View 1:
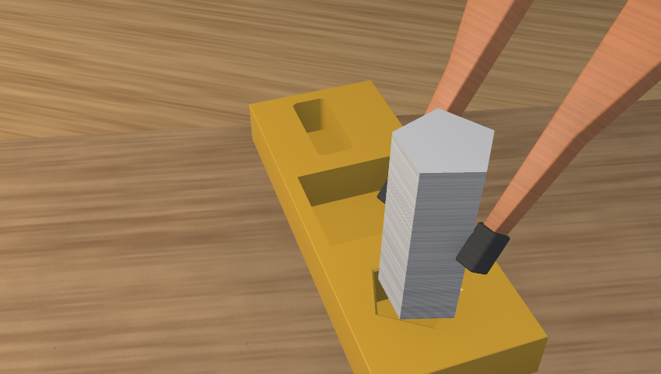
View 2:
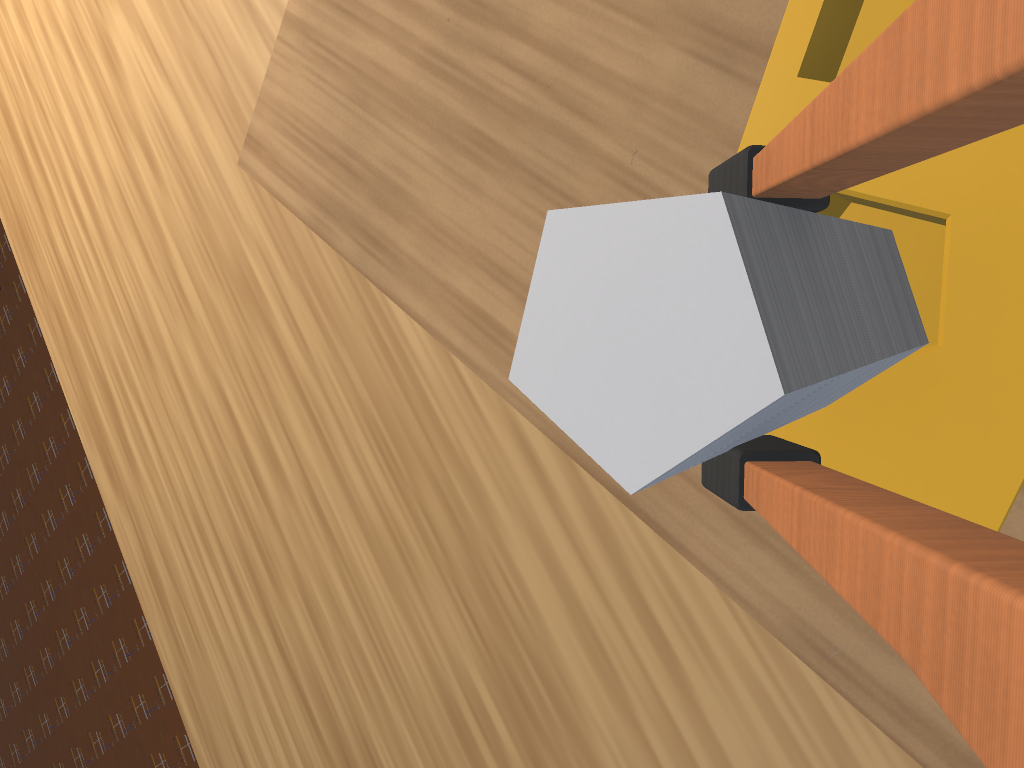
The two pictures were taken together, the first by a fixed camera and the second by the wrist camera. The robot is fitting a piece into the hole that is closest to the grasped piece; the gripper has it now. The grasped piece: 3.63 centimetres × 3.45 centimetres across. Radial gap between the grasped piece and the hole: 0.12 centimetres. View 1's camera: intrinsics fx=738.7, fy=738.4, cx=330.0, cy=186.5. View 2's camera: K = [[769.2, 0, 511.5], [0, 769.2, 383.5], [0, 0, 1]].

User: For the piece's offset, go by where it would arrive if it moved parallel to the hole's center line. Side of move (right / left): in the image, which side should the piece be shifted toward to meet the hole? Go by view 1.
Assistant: Left

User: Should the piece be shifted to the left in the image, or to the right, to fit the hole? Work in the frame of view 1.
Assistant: It should be shifted to the left.

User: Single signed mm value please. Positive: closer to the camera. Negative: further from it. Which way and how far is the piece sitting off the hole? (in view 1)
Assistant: 5.5

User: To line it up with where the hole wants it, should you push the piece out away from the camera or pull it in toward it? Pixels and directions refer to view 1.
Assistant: Push out

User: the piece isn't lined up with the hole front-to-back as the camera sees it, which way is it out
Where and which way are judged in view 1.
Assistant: forward, toward the camera

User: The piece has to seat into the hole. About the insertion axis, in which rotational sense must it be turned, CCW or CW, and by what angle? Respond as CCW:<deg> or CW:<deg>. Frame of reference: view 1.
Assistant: CW:19

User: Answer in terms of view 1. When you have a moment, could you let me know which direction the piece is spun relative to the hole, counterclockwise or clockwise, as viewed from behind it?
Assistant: Counterclockwise

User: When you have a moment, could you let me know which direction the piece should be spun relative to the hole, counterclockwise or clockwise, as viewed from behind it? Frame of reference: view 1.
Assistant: Clockwise

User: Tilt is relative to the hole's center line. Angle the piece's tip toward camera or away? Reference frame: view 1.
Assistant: toward

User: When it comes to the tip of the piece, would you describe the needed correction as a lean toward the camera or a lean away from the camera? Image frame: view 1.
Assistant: Toward

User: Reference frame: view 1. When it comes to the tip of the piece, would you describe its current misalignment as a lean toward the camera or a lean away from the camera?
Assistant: Away
